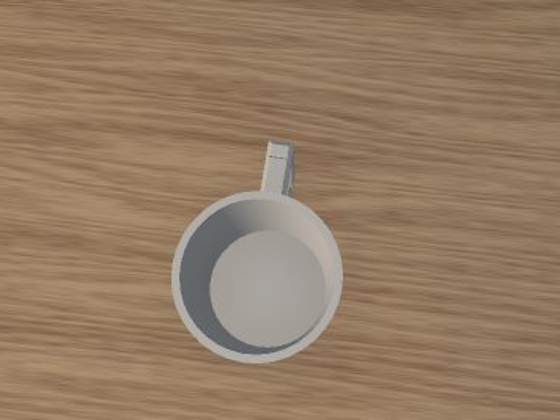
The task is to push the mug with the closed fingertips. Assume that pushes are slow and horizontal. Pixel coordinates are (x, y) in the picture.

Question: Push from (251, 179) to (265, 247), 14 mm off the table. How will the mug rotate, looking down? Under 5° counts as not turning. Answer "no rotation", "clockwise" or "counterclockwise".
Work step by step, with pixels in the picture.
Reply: In the picture, it goes mostly down.
The center of mass is at (266, 271). Projected to the push's height, it's at (268, 275).
The push's line passes through the center of mass.
Pushing down, through the center of mass, slides it with almost no turn.
Answer: no rotation
